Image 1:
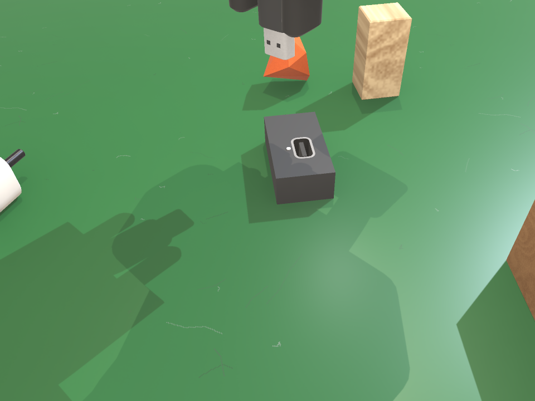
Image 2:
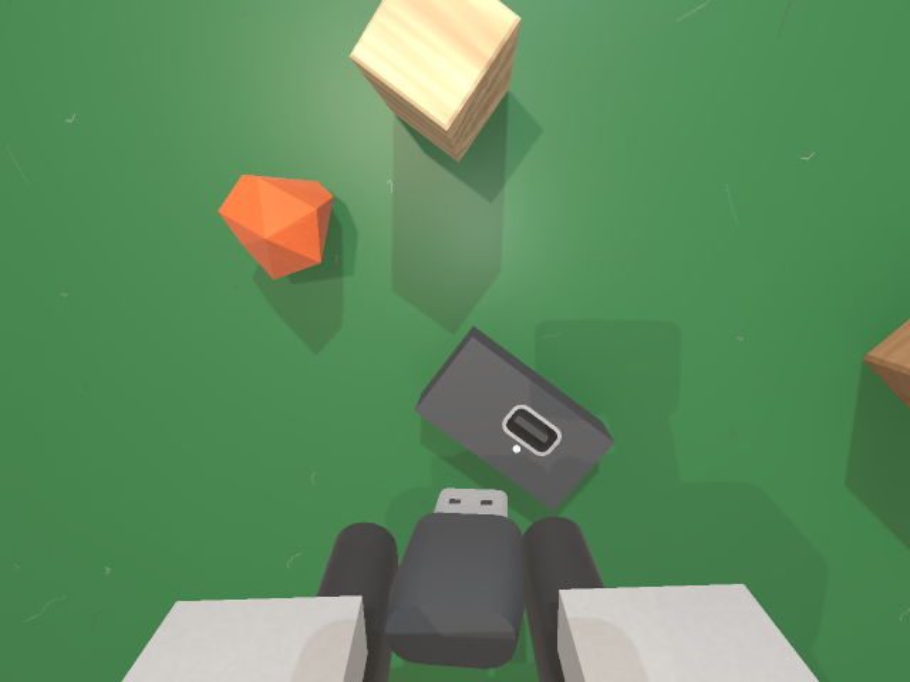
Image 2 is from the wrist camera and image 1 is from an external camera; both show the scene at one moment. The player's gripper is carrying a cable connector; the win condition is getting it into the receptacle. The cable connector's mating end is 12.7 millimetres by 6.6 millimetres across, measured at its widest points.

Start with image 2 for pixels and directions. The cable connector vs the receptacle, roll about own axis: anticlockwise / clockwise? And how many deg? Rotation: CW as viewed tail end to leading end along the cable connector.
Anticlockwise, 38.1°

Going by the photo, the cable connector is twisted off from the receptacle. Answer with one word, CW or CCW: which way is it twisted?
CCW

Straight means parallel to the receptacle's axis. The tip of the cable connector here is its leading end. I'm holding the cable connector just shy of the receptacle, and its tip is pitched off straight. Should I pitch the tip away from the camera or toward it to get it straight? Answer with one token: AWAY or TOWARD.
TOWARD

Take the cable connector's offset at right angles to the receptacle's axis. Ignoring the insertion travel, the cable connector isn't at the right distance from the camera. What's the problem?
It's too close to the camera.

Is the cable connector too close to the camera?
Yes.

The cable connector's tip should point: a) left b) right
a
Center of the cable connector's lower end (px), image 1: [279, 54]
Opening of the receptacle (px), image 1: [302, 147]
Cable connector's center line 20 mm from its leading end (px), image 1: [277, 3]
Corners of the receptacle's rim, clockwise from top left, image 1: [292, 139], [308, 137], [313, 155], [297, 157]
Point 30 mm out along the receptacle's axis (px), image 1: [303, 87]
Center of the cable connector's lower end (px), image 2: [473, 504]
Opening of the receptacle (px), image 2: [531, 430]
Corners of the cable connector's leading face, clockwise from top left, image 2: [439, 487], [507, 489], [507, 522], [440, 519]
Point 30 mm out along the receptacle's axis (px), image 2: [545, 487]
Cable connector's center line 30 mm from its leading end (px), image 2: [453, 616]
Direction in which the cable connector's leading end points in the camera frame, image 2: [0.12, -0.18, 0.98]
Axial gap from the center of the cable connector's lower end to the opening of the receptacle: 39.1 mm
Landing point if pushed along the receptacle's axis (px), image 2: [476, 425]
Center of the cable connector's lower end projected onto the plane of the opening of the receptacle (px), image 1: [281, 133]
